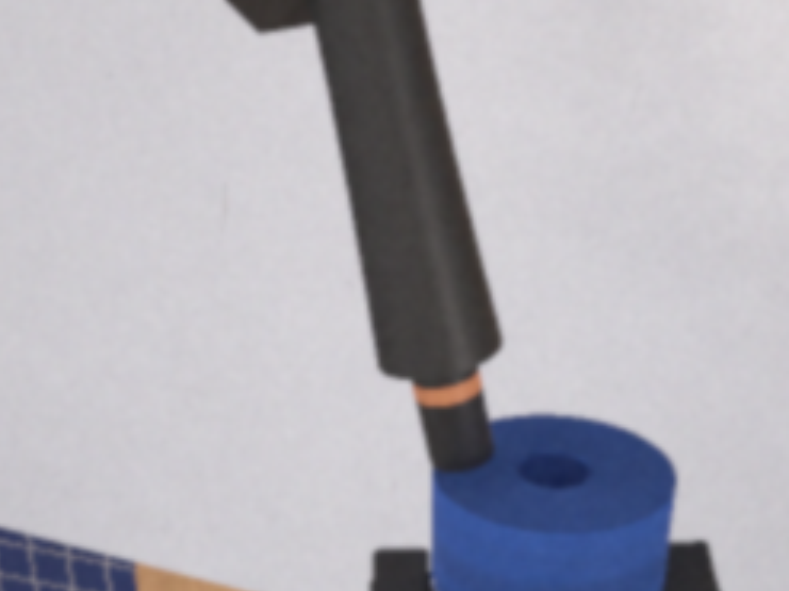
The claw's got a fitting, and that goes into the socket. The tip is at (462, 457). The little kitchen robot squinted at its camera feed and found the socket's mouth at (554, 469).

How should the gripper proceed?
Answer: Swing the fitting's back end 12° right, pivoting on its tip. Shift the fitting 8 mm right. Then push it straight in.
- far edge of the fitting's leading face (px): (464, 441)
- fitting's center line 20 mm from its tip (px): (412, 221)
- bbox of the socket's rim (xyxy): [517, 451, 590, 487]
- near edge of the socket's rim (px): (554, 487)
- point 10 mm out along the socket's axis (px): (562, 357)
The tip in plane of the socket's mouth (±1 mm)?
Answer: yes
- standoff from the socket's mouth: 1 mm
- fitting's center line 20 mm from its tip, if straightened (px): (467, 218)
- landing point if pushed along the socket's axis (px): (462, 464)
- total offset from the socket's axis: 8 mm
